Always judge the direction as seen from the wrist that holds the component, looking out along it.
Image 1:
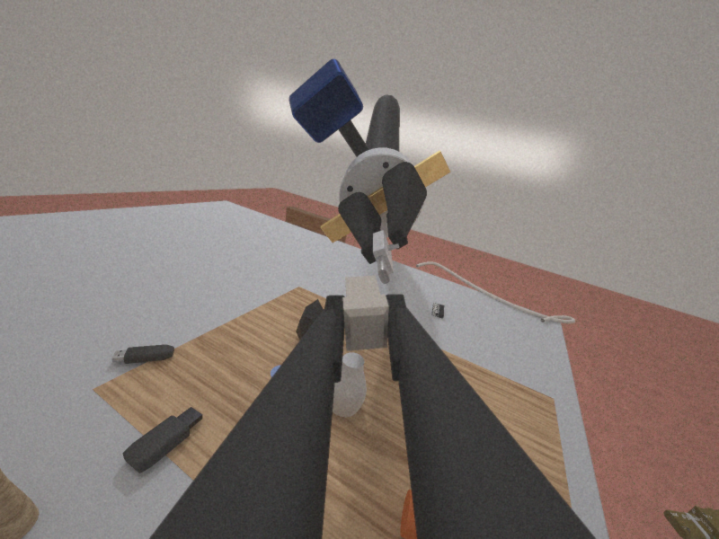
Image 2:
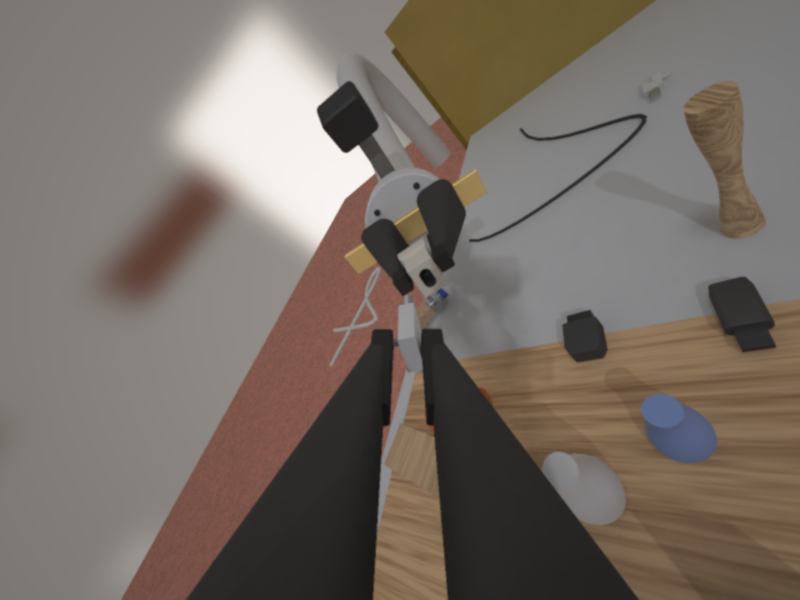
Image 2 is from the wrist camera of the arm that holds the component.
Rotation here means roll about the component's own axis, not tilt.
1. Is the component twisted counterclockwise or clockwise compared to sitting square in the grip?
Counterclockwise
